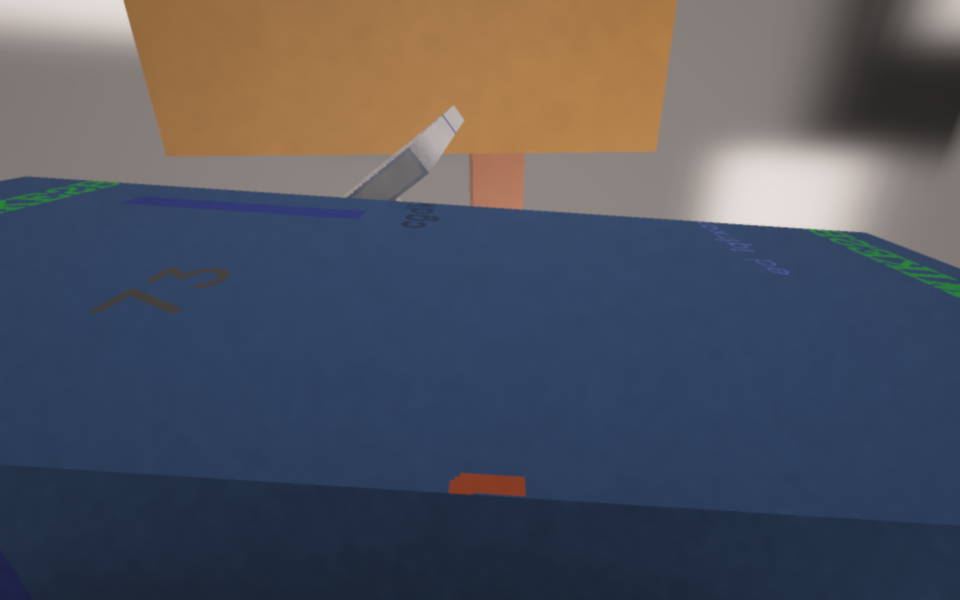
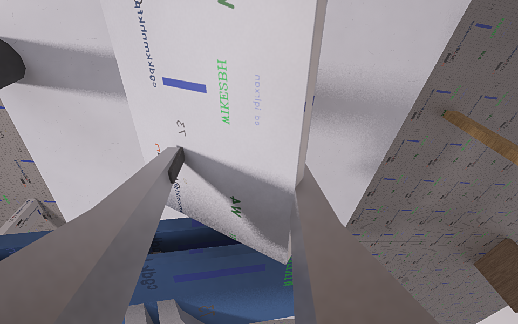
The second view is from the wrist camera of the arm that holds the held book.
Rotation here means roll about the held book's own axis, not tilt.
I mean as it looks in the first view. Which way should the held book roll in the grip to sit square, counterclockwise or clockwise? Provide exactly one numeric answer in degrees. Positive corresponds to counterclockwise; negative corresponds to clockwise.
-28
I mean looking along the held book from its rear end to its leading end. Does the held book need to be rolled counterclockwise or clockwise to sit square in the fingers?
counterclockwise
